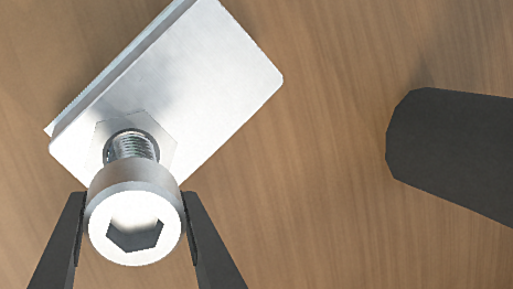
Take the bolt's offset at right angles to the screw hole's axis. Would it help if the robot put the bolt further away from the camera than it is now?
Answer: Yes
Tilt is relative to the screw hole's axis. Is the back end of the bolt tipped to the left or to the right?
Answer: left
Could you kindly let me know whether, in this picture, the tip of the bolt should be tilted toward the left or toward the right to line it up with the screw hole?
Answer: The tip should be tilted toward the left.
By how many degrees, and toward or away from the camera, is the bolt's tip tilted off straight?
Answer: 3.1 degrees, toward the camera.
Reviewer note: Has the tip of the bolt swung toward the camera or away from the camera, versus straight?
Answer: The tip has swung 3.1° toward the camera.
